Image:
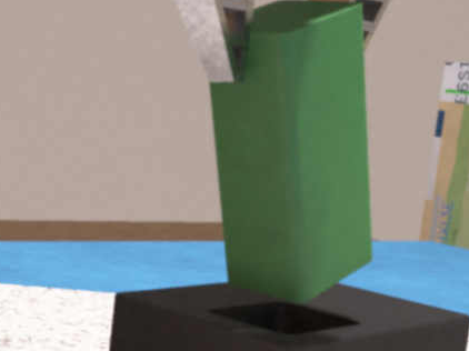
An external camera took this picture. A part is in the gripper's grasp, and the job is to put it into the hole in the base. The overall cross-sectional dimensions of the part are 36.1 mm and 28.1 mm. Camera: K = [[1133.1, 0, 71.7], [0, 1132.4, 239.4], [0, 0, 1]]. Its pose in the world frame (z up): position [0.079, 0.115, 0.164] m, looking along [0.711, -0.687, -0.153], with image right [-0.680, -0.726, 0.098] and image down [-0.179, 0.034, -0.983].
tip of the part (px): [300, 270]
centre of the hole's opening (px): [284, 317]
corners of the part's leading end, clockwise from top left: [222, 283], [297, 240], [377, 258], [303, 305]
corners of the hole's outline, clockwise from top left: [200, 310], [281, 300], [367, 323], [287, 335]
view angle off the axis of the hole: 79°
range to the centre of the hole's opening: 33.0 cm
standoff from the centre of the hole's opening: 12.8 mm

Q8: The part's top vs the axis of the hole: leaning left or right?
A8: left

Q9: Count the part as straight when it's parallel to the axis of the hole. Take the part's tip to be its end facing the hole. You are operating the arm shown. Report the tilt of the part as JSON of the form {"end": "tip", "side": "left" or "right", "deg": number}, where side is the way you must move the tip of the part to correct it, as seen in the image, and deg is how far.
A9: {"end": "tip", "side": "left", "deg": 10}

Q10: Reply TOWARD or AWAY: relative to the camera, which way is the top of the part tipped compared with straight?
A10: TOWARD

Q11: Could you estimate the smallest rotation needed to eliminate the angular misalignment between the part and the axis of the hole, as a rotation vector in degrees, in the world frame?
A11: [18, 0, 0]

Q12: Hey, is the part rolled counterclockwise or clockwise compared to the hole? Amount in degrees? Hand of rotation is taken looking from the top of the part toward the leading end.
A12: 0°

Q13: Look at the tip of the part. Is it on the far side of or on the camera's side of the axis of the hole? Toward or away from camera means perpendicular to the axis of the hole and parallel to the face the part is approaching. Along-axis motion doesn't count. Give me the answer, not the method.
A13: far side

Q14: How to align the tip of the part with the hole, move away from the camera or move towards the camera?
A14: towards

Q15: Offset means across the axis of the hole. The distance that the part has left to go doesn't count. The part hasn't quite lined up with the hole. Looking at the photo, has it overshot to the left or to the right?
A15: It has overshot to the right.

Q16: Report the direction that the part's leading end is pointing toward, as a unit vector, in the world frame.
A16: [0.00, -0.32, -0.95]
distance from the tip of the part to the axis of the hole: 7.3 mm
